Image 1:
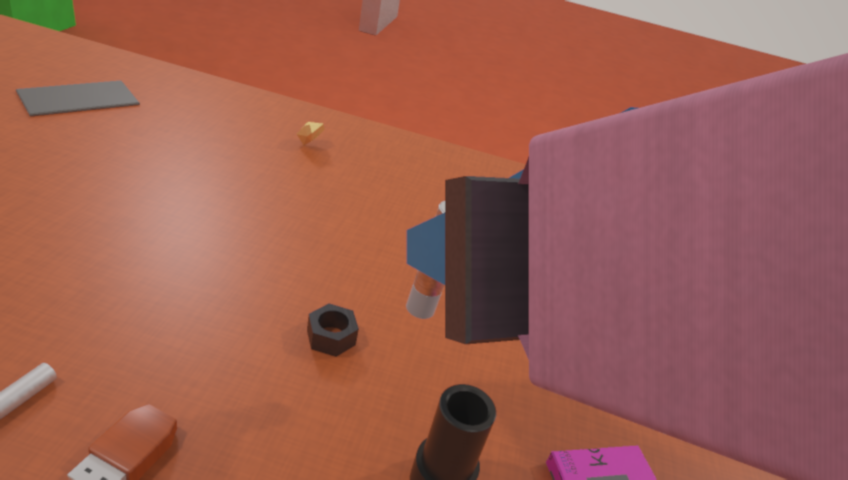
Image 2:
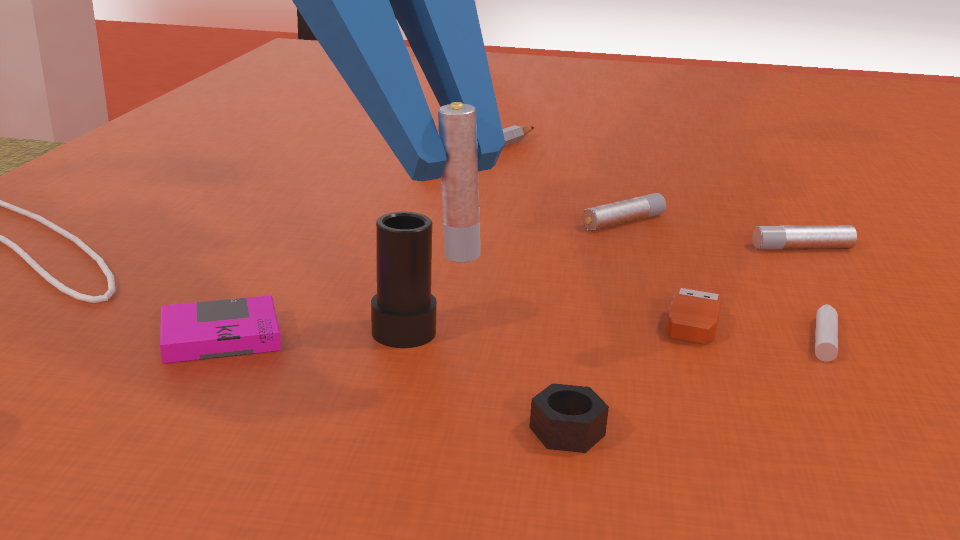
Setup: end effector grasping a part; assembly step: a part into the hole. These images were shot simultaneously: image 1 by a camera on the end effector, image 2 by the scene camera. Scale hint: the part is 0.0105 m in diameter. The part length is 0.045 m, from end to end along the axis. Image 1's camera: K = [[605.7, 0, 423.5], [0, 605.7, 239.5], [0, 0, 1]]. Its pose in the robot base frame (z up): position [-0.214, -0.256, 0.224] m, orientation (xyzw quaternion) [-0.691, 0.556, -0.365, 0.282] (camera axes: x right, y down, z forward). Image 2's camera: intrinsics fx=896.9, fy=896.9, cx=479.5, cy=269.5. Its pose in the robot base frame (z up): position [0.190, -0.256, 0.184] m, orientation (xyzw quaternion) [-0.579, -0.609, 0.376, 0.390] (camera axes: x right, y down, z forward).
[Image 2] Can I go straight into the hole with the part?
Not yet. Tilt the part's top 4 deg to the right, pivoting on its tip. Move the part 18.3 mm to the left and 36.5 mm away from the viewer. Then push it straight in.
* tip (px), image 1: (420, 309)
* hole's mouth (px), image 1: (468, 406)
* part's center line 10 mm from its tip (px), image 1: (427, 288)
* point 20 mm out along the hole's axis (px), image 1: (484, 362)
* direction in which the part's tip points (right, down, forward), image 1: [-0.26, 0.79, 0.56]
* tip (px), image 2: (462, 255)
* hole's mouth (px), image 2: (404, 221)
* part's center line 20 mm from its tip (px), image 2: (460, 191)
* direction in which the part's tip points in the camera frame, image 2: [0.03, 0.90, 0.43]
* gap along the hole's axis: 3.9 mm
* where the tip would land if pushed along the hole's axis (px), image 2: (462, 267)
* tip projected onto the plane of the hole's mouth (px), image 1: (418, 317)
